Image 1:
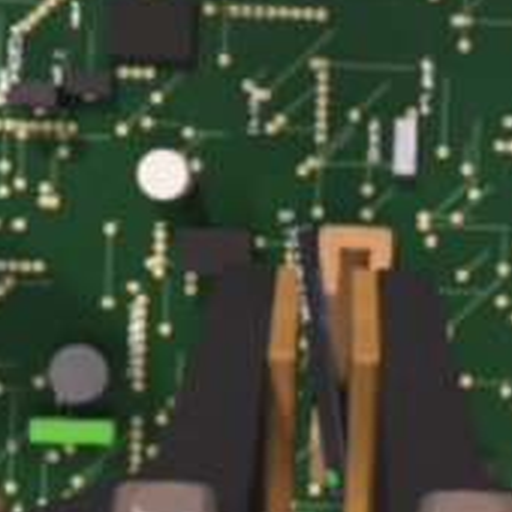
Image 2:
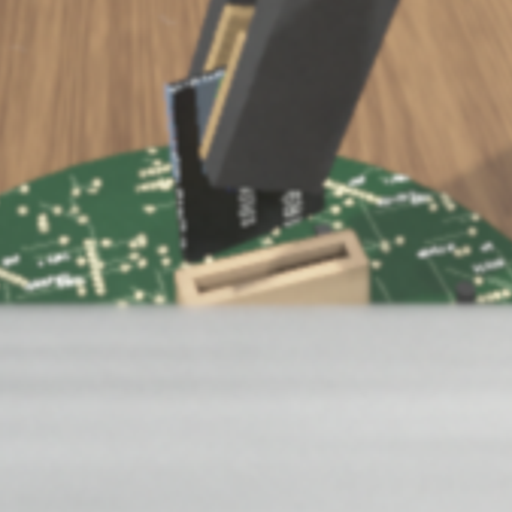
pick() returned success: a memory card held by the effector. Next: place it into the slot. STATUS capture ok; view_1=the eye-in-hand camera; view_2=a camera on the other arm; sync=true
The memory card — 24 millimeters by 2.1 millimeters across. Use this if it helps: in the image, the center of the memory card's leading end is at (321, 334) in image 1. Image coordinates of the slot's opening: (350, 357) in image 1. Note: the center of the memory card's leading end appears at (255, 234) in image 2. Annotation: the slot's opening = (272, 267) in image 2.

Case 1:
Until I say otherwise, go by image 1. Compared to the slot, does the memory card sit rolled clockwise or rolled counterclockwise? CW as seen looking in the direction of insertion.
counterclockwise
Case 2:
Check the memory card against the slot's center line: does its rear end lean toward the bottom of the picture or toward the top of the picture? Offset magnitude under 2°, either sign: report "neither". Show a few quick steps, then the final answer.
Leading end at (321, 334)
30 mm back along its center line: (319, 358)
If it were straight, that would be at (315, 364)
The difference has a component of 5.3 px toward the top of the picture
At about 11.02 px/mm, that's 5.3 / 11.02 = 0.5 mm
Its rear end leans asin(0.5 / 30) = 1° that way, so its leading end points toward the bottom of the picture
=> neither
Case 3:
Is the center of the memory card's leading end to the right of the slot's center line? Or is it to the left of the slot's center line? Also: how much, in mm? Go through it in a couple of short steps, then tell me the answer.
Leading end at (321, 334), slot at (350, 357)
Gap along the axis ≈ 11.0 mm
Pushed straight in, it lands at (322, 326)
Its miss has a component of 28.0 px left
Scale that way ≈ 8.52 px/mm
Offset = 28.0 / 8.52 = 3.3 mm
=> left, 3.3 mm
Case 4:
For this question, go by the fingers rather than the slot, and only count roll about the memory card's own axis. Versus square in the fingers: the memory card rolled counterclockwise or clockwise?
counterclockwise
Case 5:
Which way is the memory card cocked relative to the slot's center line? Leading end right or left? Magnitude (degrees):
left, 1°
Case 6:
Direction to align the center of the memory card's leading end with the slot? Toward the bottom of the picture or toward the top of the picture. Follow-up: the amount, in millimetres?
down, 3.6 mm
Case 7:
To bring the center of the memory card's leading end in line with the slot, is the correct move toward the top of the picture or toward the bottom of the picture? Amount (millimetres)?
down, 3.6 mm
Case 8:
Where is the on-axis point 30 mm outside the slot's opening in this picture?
(351, 388)
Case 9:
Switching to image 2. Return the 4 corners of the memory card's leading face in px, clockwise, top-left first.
(181, 258), (319, 203), (326, 211), (187, 267)
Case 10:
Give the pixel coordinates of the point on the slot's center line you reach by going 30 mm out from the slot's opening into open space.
(267, 117)
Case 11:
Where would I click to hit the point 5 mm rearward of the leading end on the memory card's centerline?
(253, 209)
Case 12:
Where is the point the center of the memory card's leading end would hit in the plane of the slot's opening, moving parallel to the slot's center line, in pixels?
(257, 287)
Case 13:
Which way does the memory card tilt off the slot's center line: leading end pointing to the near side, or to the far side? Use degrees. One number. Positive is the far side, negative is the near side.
0
